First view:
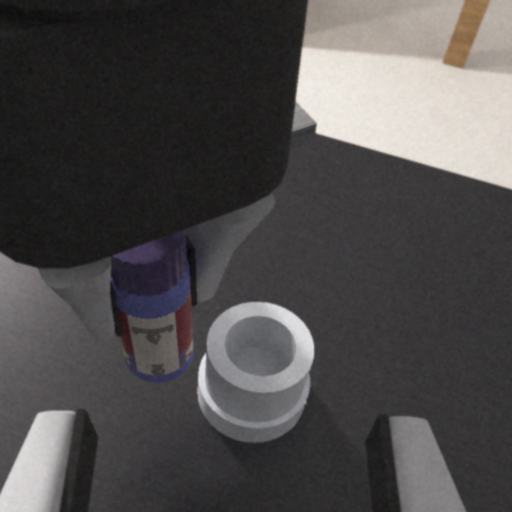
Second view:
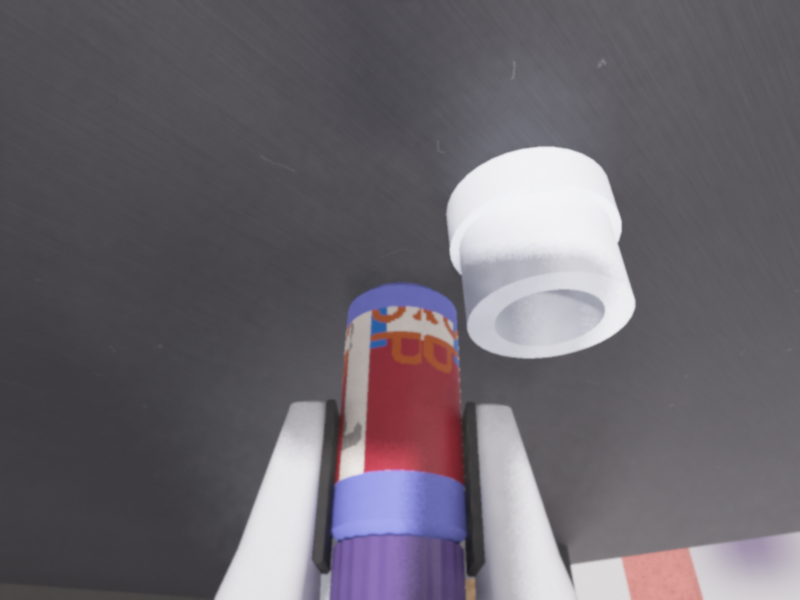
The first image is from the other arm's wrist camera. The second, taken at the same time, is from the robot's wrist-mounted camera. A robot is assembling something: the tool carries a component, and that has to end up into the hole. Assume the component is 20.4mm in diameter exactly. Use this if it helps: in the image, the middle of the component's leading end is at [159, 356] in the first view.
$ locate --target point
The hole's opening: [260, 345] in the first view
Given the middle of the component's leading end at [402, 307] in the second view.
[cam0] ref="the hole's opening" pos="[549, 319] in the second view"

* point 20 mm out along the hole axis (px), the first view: [267, 306]
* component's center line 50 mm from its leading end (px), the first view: [145, 246]
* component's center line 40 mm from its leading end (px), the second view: [398, 529]
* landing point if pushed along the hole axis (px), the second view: [402, 299]
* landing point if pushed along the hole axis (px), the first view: [159, 359]

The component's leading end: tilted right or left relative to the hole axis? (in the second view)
right

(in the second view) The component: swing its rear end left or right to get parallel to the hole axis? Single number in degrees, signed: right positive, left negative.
2

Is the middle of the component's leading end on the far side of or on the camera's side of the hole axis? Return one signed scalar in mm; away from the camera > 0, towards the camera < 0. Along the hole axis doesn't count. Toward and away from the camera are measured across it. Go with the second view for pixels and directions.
-14.1

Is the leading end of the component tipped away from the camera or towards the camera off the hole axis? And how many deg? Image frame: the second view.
away, 1°

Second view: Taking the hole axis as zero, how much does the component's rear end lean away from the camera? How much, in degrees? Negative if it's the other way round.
-1

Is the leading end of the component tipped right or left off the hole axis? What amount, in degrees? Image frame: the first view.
right, 3°

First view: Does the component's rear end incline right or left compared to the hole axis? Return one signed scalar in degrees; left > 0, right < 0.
3
